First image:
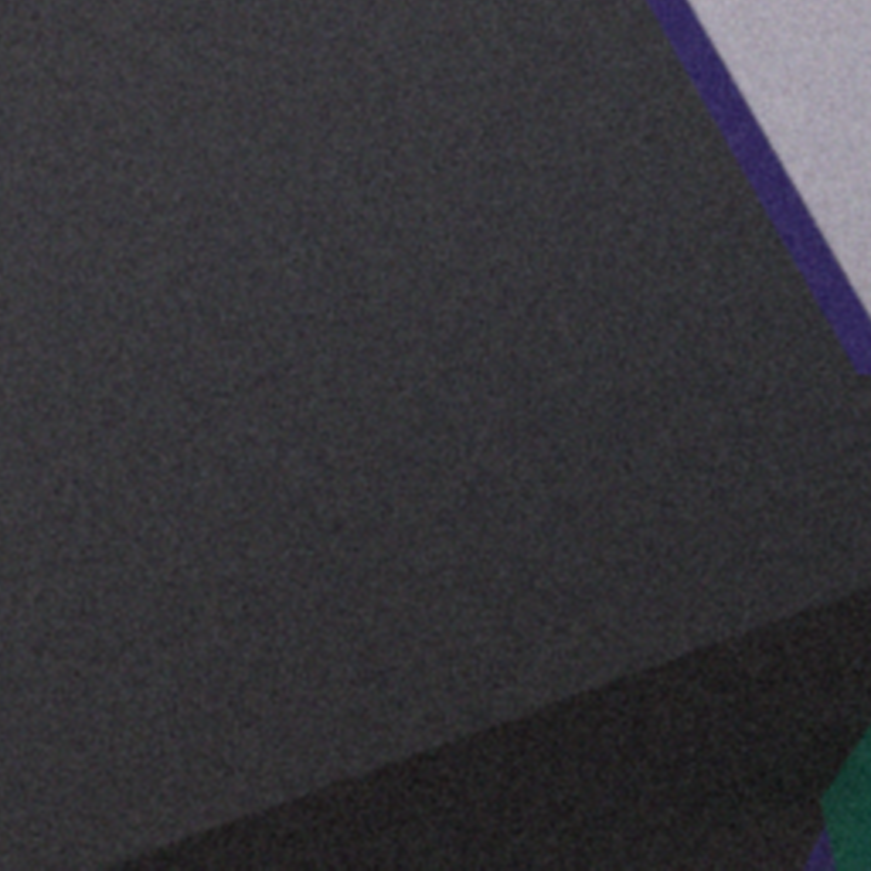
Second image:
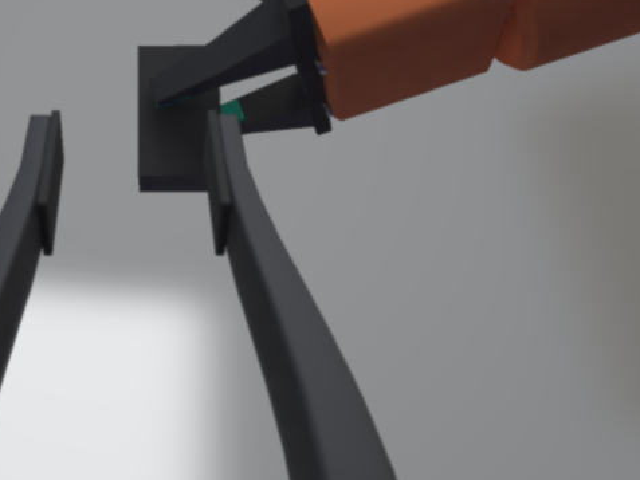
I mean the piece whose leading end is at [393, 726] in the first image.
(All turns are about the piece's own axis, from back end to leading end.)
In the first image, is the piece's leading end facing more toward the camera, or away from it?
Away
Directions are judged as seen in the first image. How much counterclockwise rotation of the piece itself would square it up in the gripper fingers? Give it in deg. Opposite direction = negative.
-17
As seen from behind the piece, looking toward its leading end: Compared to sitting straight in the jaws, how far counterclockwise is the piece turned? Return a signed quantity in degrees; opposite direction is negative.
17
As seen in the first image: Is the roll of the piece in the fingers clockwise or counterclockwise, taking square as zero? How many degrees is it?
17 degrees counterclockwise
